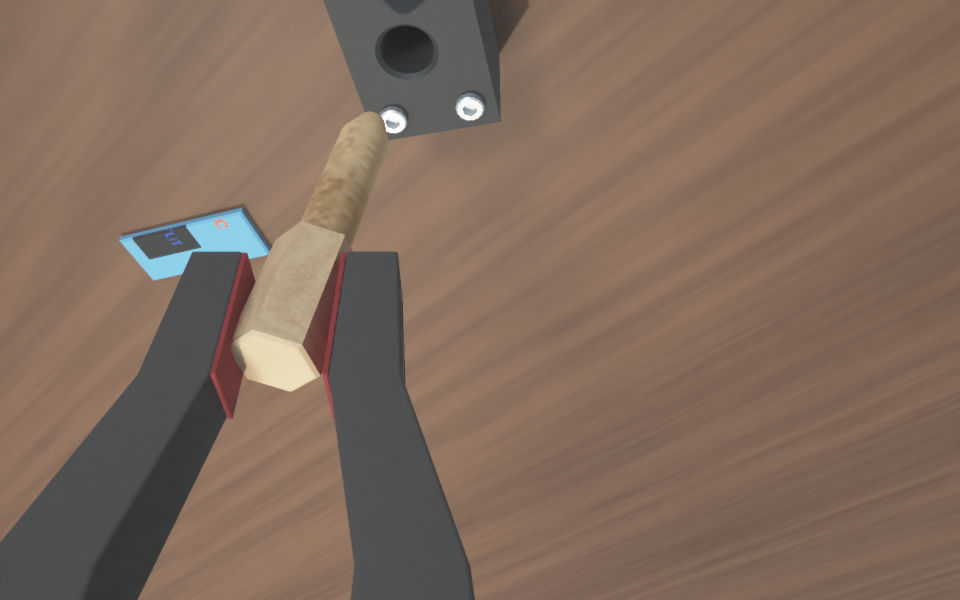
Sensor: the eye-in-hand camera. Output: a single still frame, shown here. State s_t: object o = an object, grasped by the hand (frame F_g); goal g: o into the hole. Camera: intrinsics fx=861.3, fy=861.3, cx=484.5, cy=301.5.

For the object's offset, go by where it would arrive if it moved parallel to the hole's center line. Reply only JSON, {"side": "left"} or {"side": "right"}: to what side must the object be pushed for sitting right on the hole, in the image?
{"side": "right"}

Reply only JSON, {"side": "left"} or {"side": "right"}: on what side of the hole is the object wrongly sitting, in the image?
{"side": "left"}

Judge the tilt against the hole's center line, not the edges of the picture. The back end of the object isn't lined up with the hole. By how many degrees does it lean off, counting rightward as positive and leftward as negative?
-9°

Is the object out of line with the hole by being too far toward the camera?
No

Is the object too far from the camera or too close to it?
Too far from the camera, by 1.3 mm.

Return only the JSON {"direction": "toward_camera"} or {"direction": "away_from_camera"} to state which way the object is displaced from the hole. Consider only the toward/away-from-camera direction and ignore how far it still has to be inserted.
{"direction": "away_from_camera"}
